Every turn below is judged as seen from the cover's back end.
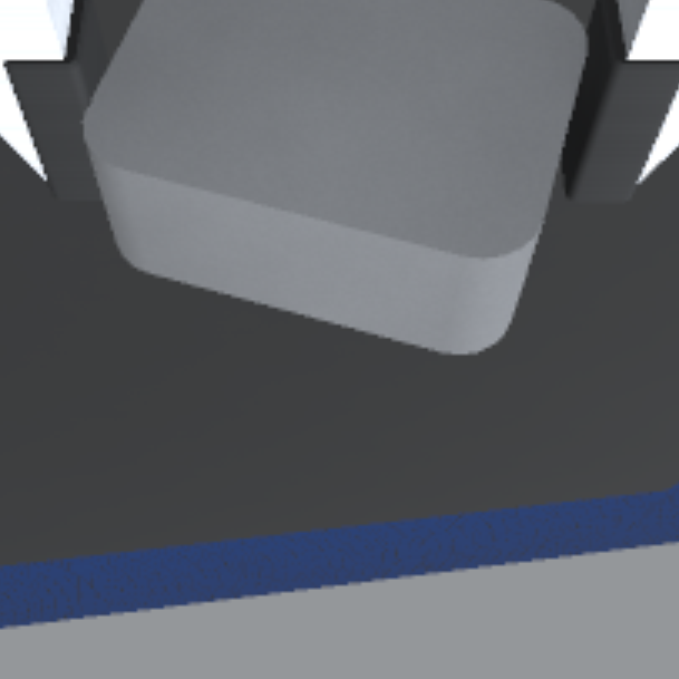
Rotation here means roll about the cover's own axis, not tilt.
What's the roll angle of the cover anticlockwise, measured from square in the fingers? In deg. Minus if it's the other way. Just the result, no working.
-16.8
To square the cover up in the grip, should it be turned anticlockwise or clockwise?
Anticlockwise
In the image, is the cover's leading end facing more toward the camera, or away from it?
Away
